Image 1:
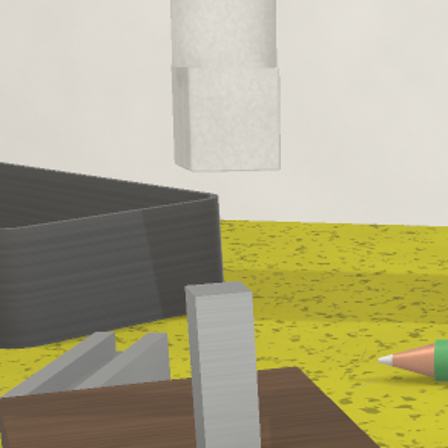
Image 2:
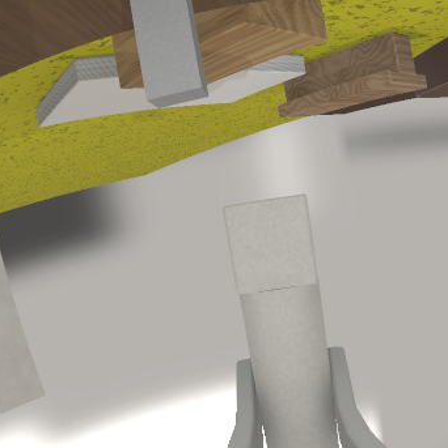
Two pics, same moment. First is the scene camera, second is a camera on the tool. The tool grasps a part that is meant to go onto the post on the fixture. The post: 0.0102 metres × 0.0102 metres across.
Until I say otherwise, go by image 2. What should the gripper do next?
Swing the part's tail end 2.3 deg further from the camera, pivoting on its leading end. Shift the part 12.5 mm to the left and 1.5 mm further from the camera. Then slide it straight on.

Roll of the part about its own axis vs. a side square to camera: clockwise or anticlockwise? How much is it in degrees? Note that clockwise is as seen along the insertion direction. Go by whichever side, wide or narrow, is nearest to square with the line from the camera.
2.5 deg anticlockwise

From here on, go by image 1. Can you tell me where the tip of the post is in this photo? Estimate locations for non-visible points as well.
[218, 288]

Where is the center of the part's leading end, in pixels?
[226, 167]

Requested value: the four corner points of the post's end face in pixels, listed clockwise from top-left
[184, 285], [239, 280], [252, 291], [195, 296]

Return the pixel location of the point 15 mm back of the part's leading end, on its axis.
[224, 75]

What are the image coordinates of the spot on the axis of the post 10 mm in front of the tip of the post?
[214, 233]

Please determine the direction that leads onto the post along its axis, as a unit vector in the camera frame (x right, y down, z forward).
[0.02, 0.95, 0.32]

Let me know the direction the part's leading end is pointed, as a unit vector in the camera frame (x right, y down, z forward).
[-0.01, 0.96, 0.28]

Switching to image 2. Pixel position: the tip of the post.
[179, 98]

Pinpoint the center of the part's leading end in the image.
[265, 200]

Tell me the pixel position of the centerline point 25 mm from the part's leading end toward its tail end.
[284, 324]

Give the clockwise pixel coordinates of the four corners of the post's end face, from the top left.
[146, 100], [201, 87], [208, 96], [159, 108]

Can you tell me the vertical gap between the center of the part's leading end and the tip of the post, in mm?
23.3

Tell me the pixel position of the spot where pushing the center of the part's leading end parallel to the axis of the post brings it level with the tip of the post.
[244, 84]

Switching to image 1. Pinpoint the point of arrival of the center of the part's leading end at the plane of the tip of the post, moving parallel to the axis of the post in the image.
[235, 302]

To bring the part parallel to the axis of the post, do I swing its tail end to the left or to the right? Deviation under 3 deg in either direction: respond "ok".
ok

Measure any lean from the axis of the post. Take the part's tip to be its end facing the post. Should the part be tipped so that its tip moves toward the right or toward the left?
Its tip should move toward the right.
